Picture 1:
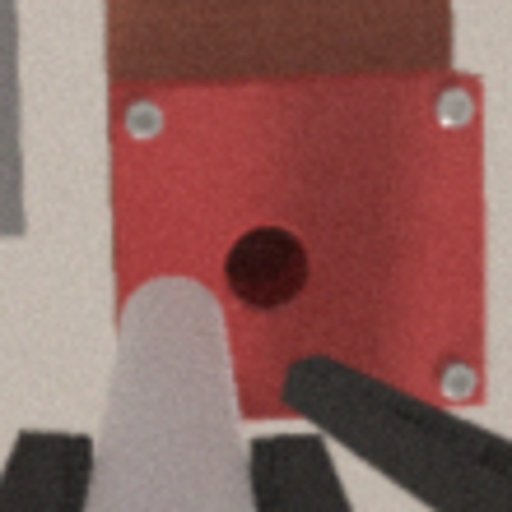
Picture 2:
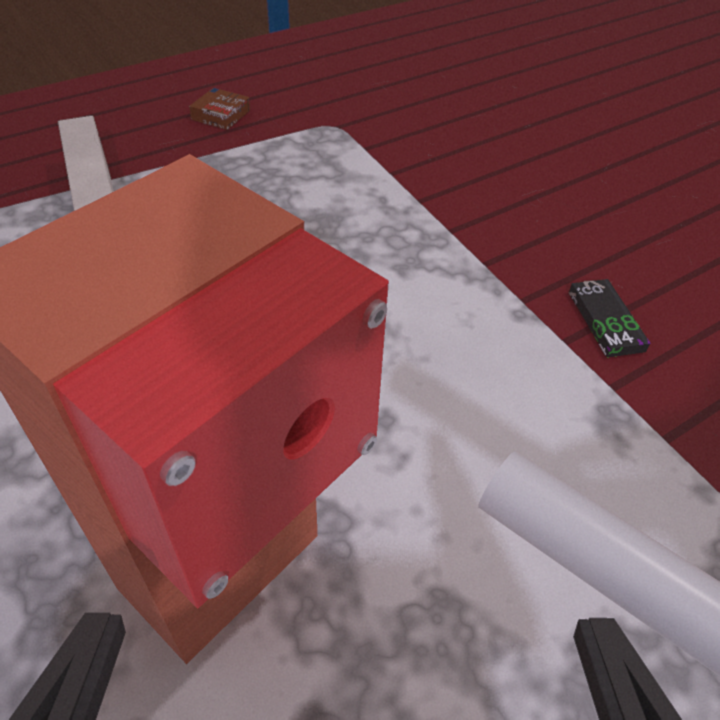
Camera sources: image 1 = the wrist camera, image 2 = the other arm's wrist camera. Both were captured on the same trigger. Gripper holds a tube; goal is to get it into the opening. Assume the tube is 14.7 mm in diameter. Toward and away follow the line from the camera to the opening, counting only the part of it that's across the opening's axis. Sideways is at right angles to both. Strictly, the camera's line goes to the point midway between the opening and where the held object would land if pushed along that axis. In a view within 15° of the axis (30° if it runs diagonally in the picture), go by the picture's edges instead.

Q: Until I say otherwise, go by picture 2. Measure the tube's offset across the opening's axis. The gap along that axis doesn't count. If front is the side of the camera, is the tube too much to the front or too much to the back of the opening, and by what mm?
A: Too much to the back, 8.4 mm.

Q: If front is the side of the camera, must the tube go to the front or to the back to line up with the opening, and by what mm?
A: To the front, 8.4 mm.

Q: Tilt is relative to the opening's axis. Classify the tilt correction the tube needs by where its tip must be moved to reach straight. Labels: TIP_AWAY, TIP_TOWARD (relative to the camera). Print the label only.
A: TIP_AWAY

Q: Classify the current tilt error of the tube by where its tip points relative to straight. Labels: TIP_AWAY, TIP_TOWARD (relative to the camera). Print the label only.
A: TIP_TOWARD

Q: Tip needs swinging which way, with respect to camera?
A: Away from the camera.

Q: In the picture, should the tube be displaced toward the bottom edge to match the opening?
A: Yes

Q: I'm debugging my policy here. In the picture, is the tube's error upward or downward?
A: Upward
